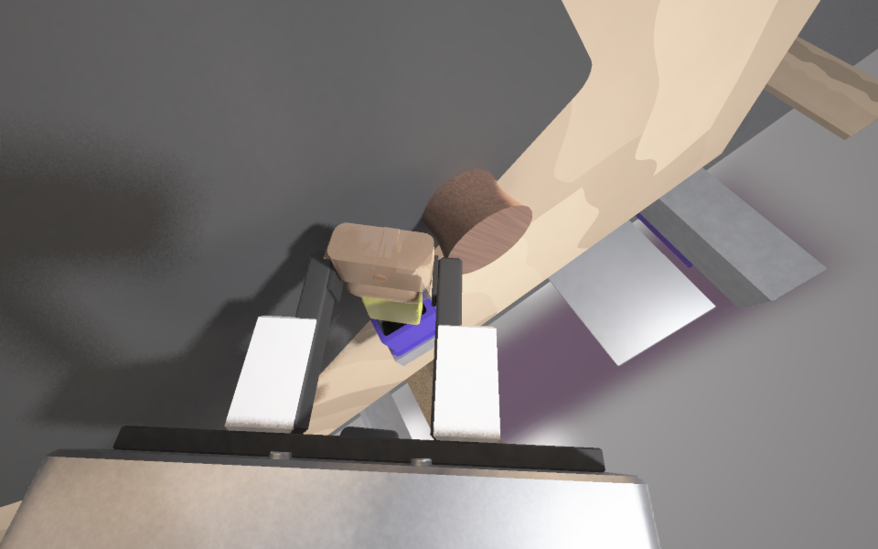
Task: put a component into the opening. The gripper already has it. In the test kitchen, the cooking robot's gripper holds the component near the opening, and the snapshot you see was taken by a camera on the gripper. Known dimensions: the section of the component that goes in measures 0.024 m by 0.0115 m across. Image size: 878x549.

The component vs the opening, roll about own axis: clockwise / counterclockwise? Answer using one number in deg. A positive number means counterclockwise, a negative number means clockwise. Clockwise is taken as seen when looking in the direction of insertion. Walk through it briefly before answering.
Across its tip, its midline runs from (372, 307) to (420, 314)
Matched to the opening, that would run from (374, 322) to (417, 300)
So it's rolled about 37° clockwise
Final answer: -37
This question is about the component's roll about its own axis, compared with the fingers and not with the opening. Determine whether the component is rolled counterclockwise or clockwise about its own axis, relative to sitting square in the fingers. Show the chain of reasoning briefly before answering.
Across its tip, its midline runs from (372, 307) to (420, 314)
Square in the fingers, that would run from (372, 309) to (420, 312)
So it's rolled about 6° clockwise
Final answer: Clockwise
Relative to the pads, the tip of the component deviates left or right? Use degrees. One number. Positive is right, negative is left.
0
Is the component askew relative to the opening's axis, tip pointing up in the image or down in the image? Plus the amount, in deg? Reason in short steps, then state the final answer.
Tip at (396, 311)
50 mm back along its center line: (384, 257)
If it were straight, that would be at (358, 270)
The difference has a component of 12.4 px up in the image
At about 2.68 px/mm, that's 12.4 / 2.68 = 4.6 mm
Its tail end leans asin(4.6 / 50) = 5° that way, so its tip points down in the image
Final answer: Down, 5°
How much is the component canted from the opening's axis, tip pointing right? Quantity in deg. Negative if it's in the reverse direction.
-10
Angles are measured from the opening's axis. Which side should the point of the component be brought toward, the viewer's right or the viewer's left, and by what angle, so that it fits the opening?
The viewer's right, 10°
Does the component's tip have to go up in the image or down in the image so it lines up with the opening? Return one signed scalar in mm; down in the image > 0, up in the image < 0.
-1.9
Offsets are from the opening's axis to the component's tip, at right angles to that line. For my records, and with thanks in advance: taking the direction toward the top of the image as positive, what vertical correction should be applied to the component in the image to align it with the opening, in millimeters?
+1.9 mm
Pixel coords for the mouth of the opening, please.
(401, 314)
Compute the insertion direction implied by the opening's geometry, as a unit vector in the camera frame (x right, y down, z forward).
[0.15, 0.38, 0.91]
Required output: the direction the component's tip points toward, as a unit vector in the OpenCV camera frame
[-0.03, 0.47, 0.88]
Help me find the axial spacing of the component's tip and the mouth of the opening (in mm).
12.2 mm
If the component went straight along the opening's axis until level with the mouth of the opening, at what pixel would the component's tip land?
(402, 317)
